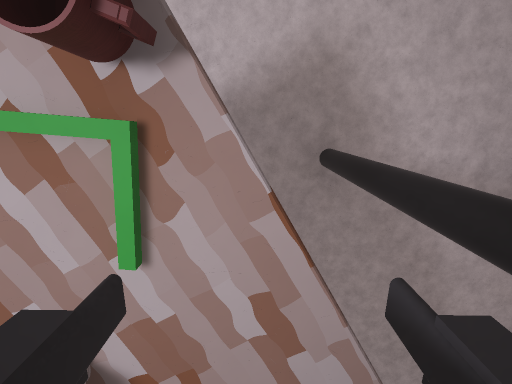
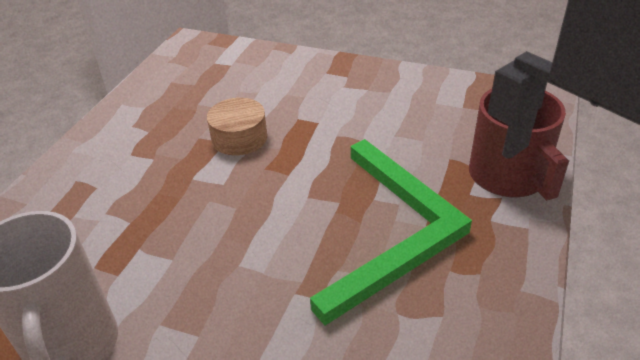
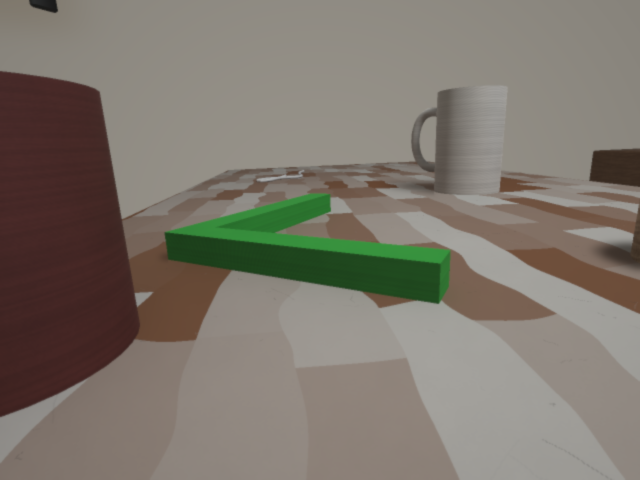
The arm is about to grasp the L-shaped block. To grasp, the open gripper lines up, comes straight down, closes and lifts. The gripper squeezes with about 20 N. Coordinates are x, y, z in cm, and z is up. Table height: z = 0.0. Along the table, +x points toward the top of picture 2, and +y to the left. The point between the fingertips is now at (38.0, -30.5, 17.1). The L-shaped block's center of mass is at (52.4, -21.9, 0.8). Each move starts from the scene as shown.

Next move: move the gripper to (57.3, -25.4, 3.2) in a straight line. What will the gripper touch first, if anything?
Nothing

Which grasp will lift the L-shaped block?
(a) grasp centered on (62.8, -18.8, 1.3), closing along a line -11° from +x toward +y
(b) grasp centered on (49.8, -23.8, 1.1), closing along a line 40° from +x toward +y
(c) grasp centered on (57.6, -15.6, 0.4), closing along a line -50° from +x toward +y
(b)

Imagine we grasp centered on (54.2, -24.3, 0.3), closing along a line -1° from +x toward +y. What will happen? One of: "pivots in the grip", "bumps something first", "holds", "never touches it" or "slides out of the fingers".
bumps something first

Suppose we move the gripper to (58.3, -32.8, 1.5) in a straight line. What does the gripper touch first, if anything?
The mug

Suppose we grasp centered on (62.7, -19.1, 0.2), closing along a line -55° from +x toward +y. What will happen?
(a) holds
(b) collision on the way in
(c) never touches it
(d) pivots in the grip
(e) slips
a

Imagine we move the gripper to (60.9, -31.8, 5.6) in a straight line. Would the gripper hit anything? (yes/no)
yes
